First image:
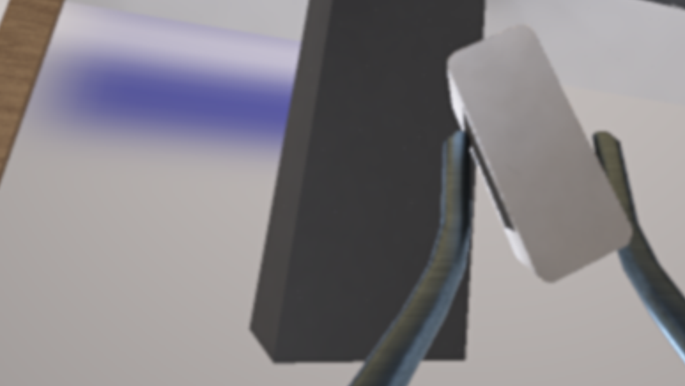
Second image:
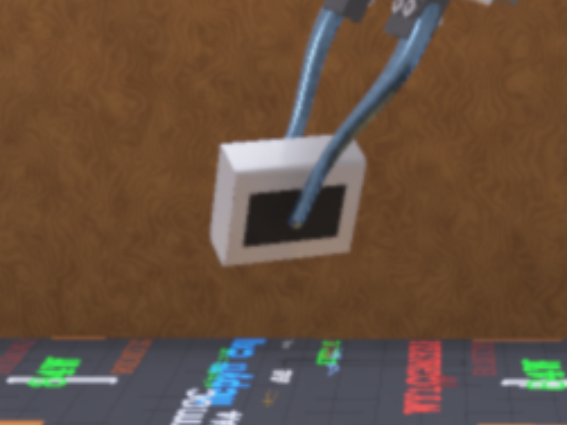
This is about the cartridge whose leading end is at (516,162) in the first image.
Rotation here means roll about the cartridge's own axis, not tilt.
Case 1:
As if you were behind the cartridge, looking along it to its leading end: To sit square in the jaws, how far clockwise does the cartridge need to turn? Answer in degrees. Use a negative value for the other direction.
24
